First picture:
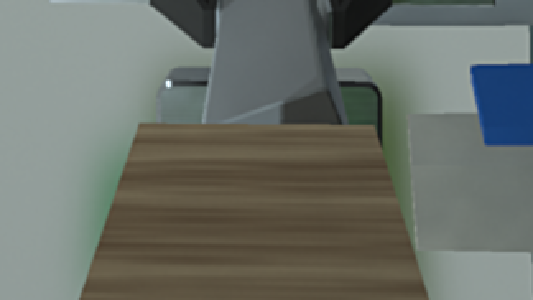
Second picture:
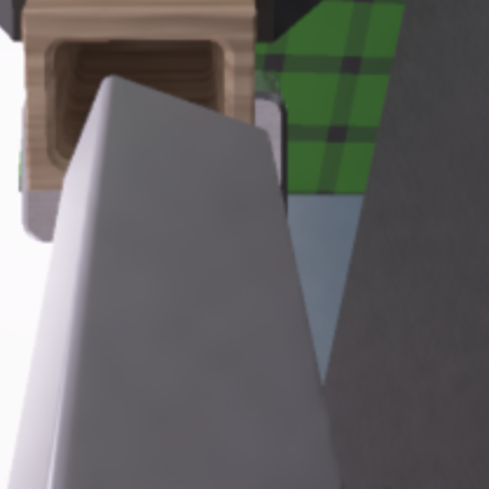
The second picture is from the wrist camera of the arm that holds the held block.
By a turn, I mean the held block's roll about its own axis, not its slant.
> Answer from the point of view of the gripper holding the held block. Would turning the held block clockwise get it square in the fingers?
no

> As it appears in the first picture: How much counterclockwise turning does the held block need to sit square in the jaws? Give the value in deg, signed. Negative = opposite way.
-21
